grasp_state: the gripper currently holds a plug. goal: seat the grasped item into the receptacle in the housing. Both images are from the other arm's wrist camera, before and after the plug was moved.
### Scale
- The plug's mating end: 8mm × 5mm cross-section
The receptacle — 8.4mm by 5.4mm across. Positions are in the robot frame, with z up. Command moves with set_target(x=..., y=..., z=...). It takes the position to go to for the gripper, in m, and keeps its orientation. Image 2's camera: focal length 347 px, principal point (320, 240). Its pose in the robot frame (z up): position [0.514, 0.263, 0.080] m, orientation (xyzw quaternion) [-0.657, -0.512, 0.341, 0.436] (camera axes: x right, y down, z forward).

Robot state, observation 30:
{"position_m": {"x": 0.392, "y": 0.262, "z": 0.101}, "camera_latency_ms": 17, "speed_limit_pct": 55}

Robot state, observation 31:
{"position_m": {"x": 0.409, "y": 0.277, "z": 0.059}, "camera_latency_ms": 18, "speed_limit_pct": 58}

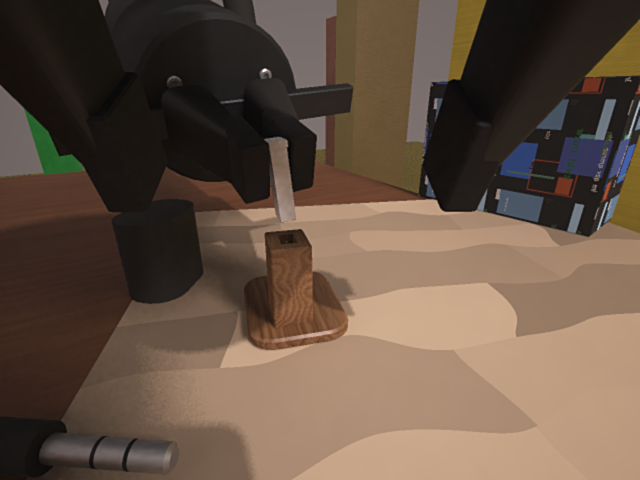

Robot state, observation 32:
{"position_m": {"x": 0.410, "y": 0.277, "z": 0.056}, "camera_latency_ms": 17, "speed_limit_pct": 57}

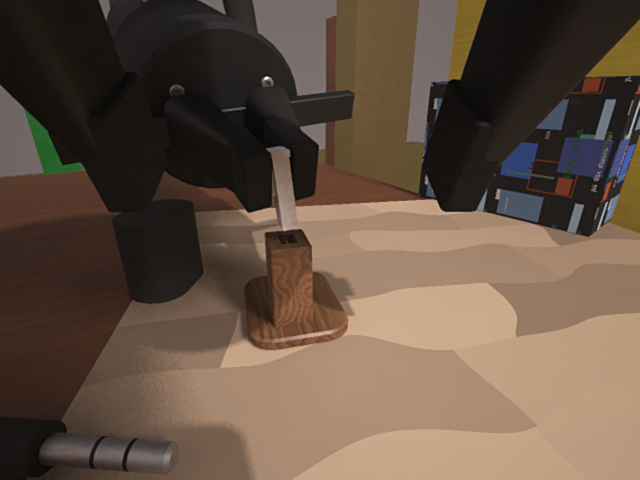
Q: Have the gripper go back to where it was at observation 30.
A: set_target(x=0.392, y=0.262, z=0.101)
